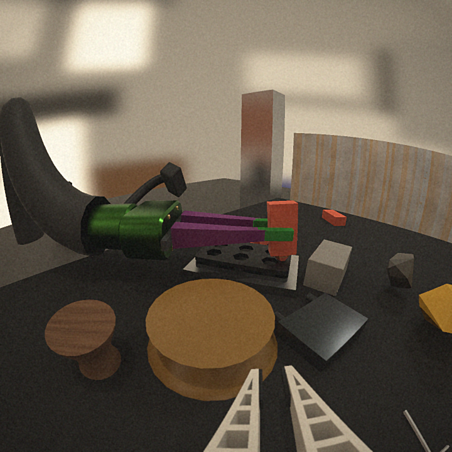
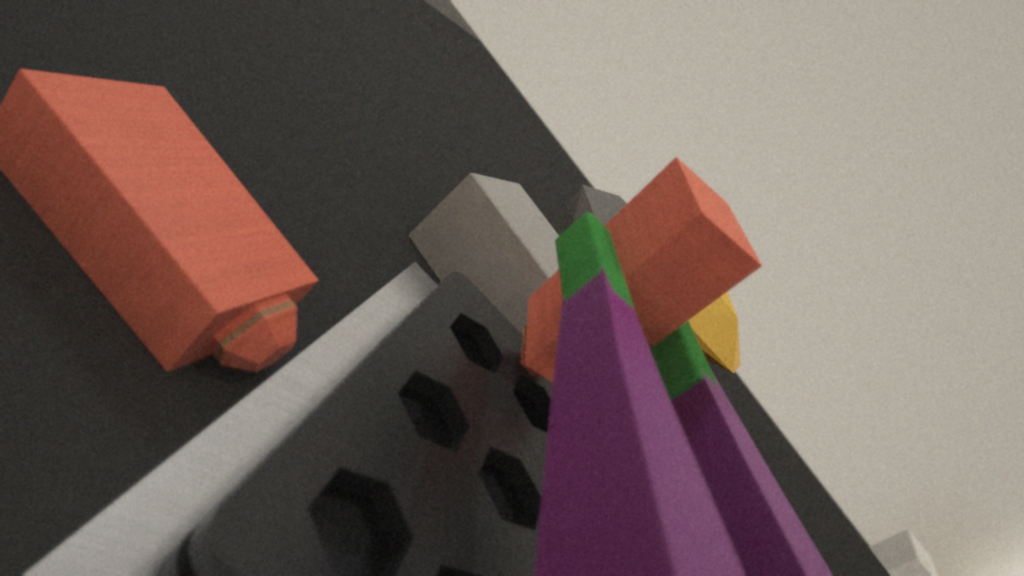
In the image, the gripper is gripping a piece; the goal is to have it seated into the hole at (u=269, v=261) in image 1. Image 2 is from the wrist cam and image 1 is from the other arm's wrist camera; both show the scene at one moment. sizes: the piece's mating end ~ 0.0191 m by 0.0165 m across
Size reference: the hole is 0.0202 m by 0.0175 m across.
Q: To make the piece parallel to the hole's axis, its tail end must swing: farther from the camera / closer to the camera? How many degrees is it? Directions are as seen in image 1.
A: closer, 4 deg
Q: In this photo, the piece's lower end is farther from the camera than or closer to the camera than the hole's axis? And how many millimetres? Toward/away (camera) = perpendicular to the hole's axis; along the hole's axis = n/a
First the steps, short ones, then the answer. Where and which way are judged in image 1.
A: Image 1: tip at (281, 259), hole at (269, 261)
Image 2: tip at (532, 363), hole at (538, 405)
Let g be the gap along the axis, d the offset away from image 1's camera, and s the offset to the right in image 1
s ≈ 14.1 mm
In image 1 it looks 3.2 mm out along the axis: 0.87 g + 0.48 d - 0.02 s = 3.2
In image 2 it looks -10.6 mm across the axis (down is positive): -0.92 d - 0.38 s = -10.6
Solving: g = 0.9 mm, d = 5.7 mm
So: farther, 5.7 mm
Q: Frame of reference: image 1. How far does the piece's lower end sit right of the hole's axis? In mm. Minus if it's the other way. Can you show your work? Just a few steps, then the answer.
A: Tip at (281, 259), hole at (269, 261)
Gap along the axis ≈ 0.7 mm
Pushed straight in, it lands at (281, 259)
Its miss has a component of 12.0 px right
Scale that way ≈ 0.85 px/mm
Offset = 12.0 / 0.85 = 14.1 mm
So: +14.1
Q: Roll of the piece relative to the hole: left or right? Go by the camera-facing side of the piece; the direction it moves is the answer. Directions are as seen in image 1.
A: right
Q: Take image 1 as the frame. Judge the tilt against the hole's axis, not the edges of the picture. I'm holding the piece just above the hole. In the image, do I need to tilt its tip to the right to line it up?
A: No
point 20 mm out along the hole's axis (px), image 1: (271, 245)
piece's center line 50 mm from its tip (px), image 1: (282, 217)
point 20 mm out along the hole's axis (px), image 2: (593, 364)
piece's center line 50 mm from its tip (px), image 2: (661, 254)
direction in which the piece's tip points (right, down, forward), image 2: [-0.63, 0.61, 0.47]
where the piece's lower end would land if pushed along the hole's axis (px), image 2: (530, 365)
